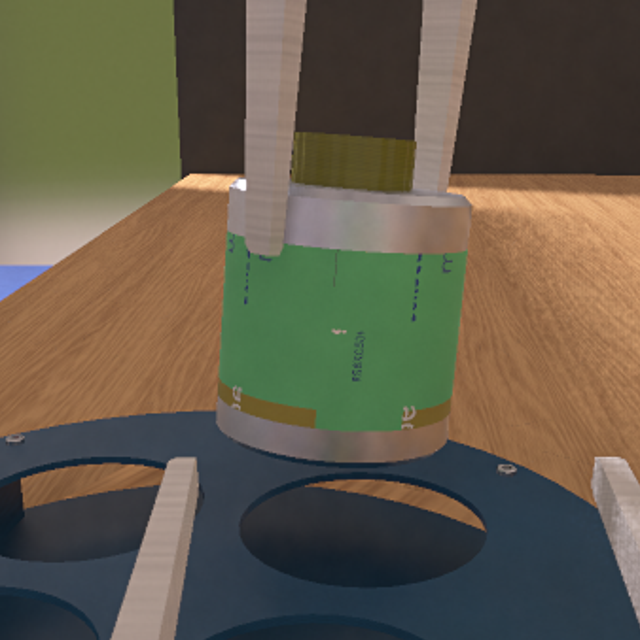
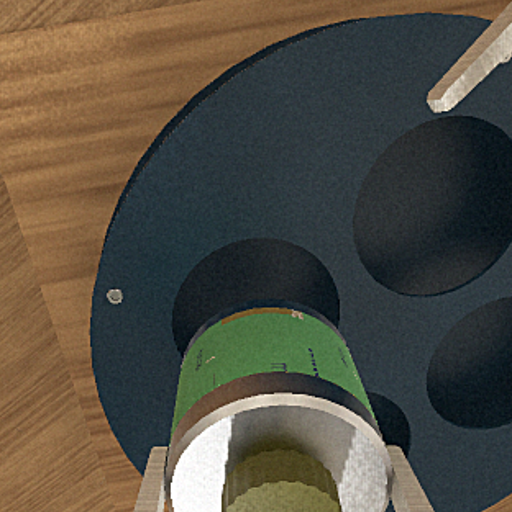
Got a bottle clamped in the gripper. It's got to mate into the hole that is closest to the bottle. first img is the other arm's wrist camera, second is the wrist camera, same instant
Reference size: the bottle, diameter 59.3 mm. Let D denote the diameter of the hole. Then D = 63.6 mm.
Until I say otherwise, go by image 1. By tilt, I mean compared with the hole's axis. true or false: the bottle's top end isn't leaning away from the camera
false

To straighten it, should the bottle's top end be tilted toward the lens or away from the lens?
Toward the lens, 5 degrees.

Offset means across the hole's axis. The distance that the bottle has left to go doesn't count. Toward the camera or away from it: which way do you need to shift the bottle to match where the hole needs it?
Toward

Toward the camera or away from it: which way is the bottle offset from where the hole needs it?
Away

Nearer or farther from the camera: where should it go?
nearer

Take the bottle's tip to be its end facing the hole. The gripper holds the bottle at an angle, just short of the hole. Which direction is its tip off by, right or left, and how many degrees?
Left, 5 degrees

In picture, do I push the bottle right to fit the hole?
Yes

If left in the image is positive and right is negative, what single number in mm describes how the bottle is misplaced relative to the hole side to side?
+8.2 mm

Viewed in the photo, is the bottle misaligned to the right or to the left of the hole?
Left
